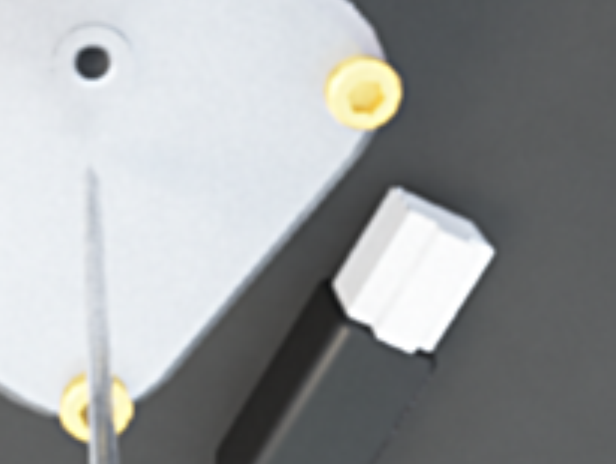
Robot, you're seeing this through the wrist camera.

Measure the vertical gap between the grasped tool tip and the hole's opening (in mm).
2

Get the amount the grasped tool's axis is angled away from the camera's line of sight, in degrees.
36.7

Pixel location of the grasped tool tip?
(89, 163)

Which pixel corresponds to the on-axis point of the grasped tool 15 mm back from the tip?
(95, 277)

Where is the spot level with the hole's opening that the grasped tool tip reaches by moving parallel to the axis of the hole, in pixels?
(87, 153)

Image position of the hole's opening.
(93, 65)

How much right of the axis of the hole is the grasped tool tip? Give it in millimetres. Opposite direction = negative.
-3

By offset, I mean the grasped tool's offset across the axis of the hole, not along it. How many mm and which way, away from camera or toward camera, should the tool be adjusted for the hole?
8 mm toward the camera.

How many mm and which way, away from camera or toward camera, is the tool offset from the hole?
8 mm away from the camera.

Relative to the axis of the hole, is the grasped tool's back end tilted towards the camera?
no

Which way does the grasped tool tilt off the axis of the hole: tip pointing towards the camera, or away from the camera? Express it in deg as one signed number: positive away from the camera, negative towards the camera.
-9.1

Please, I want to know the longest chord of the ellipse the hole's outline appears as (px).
38

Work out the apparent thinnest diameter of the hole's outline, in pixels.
35

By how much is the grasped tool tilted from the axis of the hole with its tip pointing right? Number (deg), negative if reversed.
6.6

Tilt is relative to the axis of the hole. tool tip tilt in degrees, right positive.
6.6

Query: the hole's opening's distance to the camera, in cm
12.7 cm
